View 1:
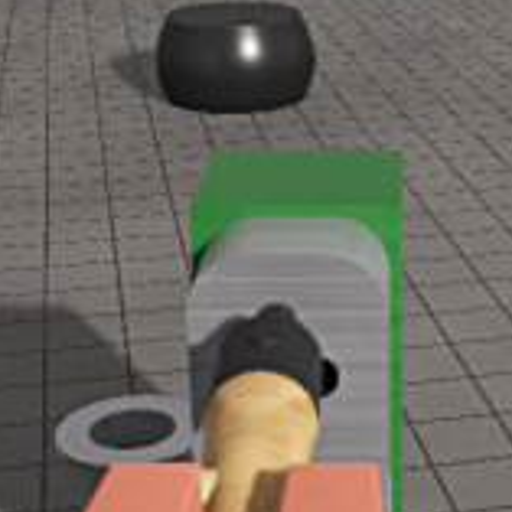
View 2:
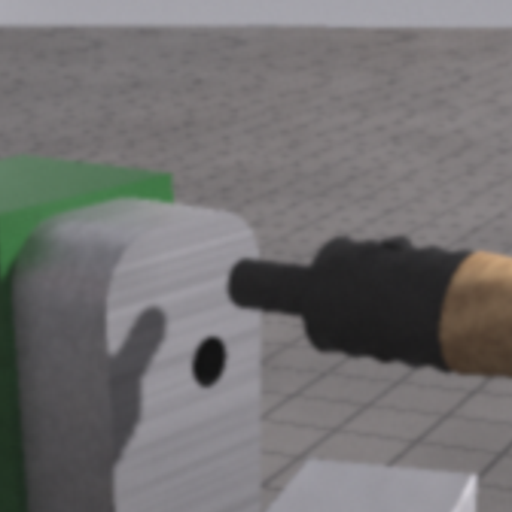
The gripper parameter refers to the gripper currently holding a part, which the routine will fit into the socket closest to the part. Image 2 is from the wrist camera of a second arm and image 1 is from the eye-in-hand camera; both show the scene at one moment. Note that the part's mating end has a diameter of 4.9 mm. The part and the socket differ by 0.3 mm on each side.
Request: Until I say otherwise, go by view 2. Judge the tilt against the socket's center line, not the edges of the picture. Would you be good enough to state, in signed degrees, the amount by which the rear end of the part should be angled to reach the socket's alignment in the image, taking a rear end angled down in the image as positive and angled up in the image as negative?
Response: +2°
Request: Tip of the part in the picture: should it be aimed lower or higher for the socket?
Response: higher
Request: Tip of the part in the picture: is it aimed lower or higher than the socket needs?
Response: lower
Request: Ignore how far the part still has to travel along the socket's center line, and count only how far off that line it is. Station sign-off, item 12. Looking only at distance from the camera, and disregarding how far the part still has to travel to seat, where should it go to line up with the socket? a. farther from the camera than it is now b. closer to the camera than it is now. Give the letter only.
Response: a
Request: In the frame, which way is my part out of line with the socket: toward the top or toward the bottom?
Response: top
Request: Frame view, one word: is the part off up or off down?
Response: up
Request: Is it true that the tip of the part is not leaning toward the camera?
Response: No
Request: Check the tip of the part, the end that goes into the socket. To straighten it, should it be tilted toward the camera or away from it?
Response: Away from it
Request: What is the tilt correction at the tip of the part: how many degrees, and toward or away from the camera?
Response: 2° away from the camera
